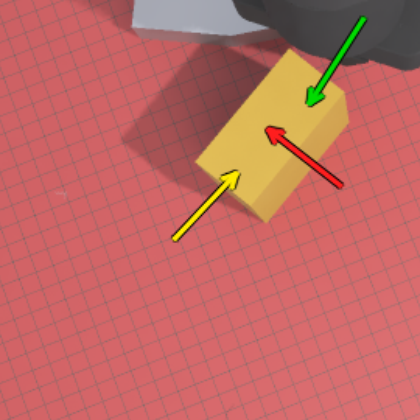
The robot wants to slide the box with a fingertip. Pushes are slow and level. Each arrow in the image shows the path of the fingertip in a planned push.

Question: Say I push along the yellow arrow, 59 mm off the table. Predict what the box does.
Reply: It slides along with almost no turn.
